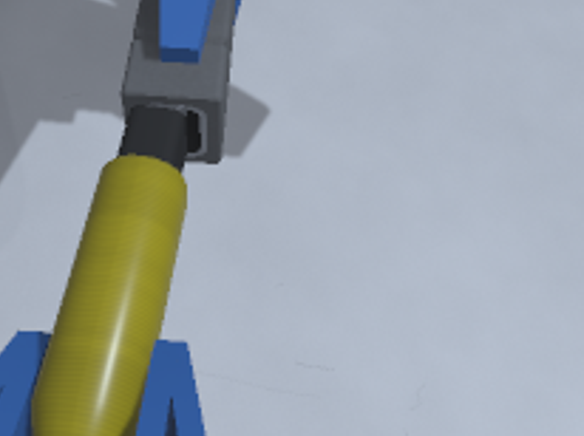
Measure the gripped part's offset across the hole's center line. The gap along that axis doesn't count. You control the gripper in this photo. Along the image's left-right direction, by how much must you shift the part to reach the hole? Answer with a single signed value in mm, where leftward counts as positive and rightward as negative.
-2.0 mm
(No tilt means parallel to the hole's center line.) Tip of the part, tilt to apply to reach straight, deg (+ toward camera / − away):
2°
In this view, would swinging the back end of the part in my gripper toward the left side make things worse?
Yes
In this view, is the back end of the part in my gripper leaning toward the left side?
Yes
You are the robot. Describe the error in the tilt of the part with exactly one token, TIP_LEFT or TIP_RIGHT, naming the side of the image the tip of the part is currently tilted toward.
TIP_RIGHT
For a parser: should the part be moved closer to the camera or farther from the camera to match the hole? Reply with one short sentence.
It should be moved farther from the camera.
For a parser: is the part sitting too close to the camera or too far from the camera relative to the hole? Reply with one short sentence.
It is too close to the camera.
